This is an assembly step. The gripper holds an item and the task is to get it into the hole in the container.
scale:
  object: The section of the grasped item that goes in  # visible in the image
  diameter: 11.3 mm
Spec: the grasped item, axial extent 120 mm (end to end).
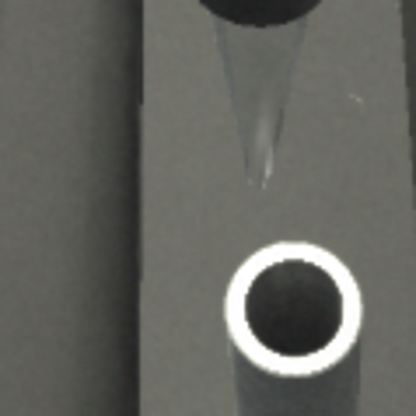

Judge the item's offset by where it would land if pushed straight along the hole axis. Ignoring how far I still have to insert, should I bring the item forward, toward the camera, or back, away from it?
I should bring it forward.
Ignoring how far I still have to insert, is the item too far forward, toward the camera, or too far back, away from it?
It's too far back.
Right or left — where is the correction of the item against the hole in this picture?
Right
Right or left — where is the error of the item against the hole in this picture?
Left
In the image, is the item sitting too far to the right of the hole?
No
